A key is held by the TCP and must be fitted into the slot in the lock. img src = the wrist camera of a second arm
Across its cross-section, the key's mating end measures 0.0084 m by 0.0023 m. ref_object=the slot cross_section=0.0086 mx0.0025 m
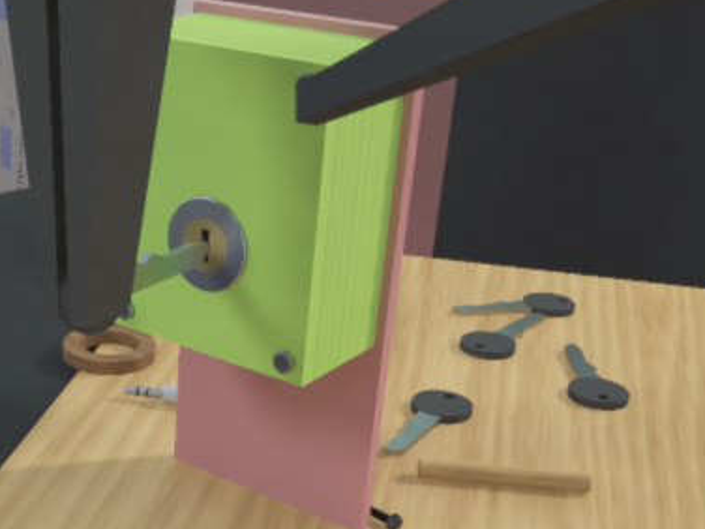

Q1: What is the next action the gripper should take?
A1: It's lined up and straight, so push it straight in.
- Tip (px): (204, 245)
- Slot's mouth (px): (204, 245)
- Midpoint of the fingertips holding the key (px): (88, 314)
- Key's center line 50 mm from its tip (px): (76, 298)
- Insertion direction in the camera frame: [0.65, -0.35, 0.68]
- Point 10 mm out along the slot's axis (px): (181, 255)
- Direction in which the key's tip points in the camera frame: [0.64, -0.35, 0.68]
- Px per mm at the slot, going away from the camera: 3.0

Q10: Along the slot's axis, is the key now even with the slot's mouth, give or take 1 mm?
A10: Yes
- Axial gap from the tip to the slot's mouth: 0 mm
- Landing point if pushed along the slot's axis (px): (204, 245)
